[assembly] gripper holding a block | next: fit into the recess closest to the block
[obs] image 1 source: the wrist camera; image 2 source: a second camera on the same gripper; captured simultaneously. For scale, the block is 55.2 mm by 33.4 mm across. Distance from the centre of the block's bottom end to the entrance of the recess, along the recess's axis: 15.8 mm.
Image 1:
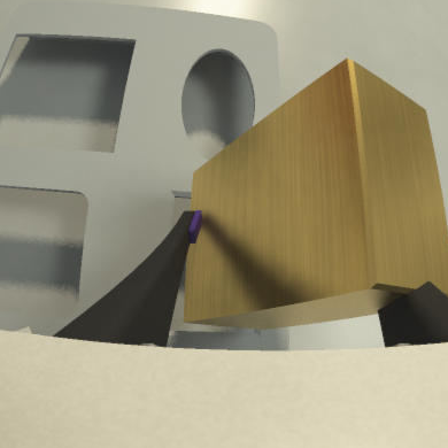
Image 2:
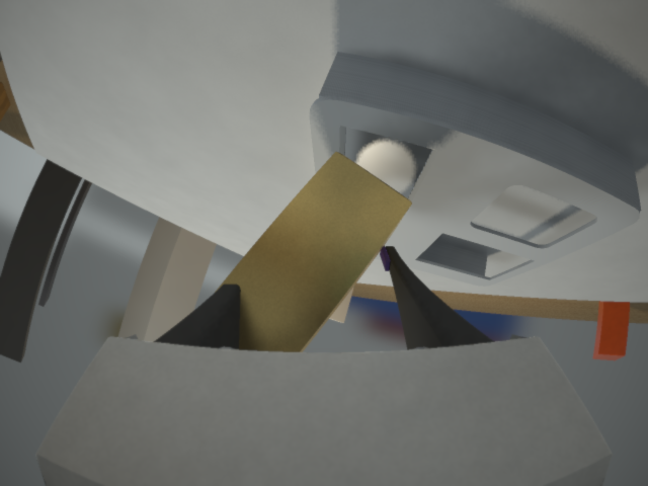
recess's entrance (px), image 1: (213, 262)
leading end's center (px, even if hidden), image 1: (226, 252)
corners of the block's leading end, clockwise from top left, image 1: (194, 176), (261, 196), (260, 327), (184, 320)
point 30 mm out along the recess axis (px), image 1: (225, 241)
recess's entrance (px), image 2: (379, 175)
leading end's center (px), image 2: (365, 204)
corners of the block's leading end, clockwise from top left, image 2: (339, 152), (410, 200), (384, 242), (335, 207)
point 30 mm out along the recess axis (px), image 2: (364, 235)
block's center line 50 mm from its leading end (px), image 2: (292, 295)
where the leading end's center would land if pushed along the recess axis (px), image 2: (373, 174)
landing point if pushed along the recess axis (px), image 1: (220, 262)

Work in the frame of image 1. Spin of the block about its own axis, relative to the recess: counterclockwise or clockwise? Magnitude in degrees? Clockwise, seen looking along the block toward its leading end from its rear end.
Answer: clockwise, 1.6°

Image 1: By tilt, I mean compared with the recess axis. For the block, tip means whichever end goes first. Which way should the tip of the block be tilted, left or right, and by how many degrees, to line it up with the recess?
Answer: Right, 21.8 degrees

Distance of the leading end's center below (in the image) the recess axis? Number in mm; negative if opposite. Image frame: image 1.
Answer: 0
